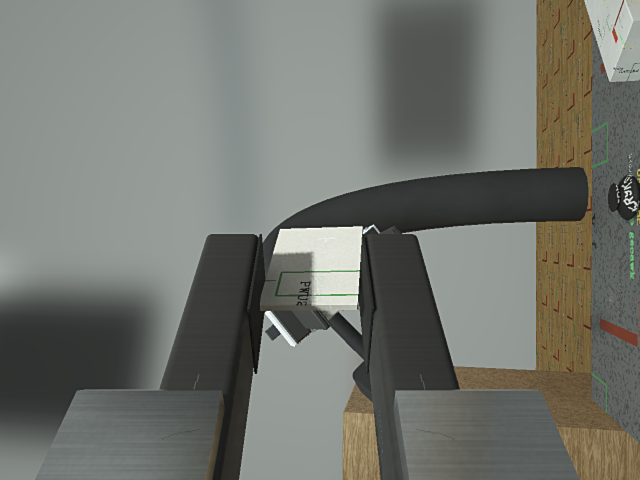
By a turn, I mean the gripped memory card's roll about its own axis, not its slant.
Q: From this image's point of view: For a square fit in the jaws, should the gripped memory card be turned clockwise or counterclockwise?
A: clockwise
